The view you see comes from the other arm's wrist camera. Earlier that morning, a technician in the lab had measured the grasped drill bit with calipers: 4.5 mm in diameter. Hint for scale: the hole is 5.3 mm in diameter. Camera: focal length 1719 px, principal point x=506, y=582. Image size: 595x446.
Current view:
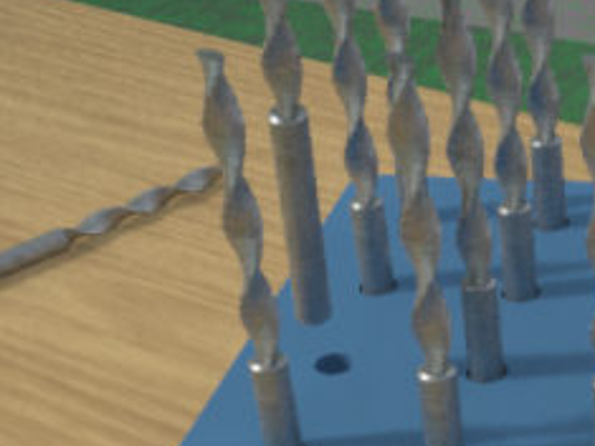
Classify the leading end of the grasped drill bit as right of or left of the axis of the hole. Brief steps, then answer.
Bottom at x=314, y=316, hole at x=334, y=363
Gap along the axis ≈ 9.1 mm
Pushed straight in, it lands at x=324, y=378
Its miss has a component of 12.5 px left
Scale that way ≈ 7.85 px/mm
Offset = 12.5 / 7.85 = 1.6 mm
Answer: Left
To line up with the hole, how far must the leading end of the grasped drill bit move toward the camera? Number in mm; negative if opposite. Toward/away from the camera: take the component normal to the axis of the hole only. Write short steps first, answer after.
Bottom at x=314, y=316, hole at x=334, y=363
Gap along the axis ≈ 9.1 mm
Pushed straight in, it lands at x=324, y=378
Its miss has a component of 13.4 px toward the camera
Scale that way ≈ 4.05 px/mm
Offset = 13.4 / 4.05 = 3.3 mm
Answer: -3.3
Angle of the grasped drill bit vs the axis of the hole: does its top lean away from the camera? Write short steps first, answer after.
If it were straight, the grasped drill bit would be seen about 61° from end-on
It's seen about 51° from end-on
Its top leans 61 - 51 = 10° toward the camera, so its bottom points away from the camera
Answer: No
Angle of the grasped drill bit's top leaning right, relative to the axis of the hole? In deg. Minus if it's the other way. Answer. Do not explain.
2
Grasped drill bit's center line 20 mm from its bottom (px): x=296, y=181
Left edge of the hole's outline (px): x=314, y=366
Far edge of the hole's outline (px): x=333, y=353
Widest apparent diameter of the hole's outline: 41 px
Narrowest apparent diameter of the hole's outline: 21 px
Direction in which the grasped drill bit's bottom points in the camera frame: [0.02, 0.66, 0.75]
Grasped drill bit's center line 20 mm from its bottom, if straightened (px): x=289, y=165
